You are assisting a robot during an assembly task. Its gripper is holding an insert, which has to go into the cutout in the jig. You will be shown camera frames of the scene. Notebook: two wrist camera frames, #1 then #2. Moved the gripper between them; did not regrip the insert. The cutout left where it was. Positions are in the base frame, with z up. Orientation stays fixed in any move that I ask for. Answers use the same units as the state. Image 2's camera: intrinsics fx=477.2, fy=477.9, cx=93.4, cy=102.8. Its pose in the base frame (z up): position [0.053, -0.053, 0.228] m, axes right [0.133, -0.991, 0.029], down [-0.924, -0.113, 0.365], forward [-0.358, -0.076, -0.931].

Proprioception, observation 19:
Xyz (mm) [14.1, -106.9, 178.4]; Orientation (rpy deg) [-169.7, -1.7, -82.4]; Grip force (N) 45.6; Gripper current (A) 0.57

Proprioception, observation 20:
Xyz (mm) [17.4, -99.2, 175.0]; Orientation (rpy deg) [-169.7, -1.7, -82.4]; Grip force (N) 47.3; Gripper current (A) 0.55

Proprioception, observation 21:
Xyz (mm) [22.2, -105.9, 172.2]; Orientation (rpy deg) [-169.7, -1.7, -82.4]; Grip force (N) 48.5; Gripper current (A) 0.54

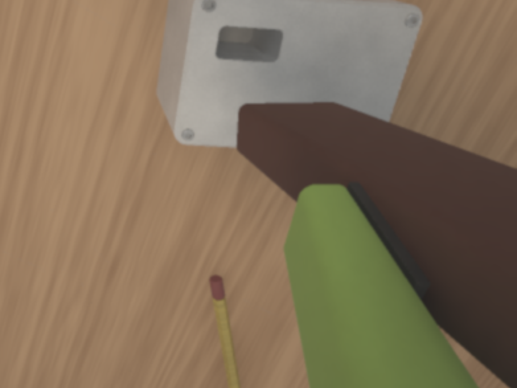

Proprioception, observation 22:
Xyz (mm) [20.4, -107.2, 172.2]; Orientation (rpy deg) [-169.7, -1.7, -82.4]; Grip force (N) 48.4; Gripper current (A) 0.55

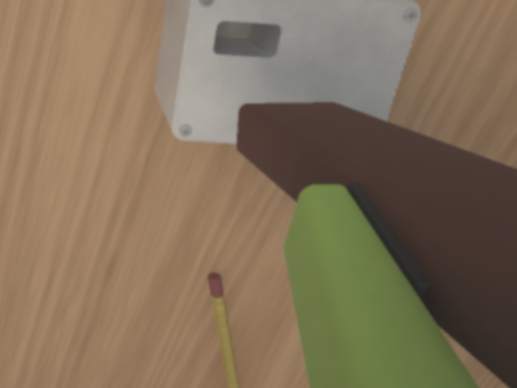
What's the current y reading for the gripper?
-107.2 mm
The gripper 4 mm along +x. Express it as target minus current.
[4.0, 0.0, 0.0]
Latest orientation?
[-169.7, -1.7, -82.4]
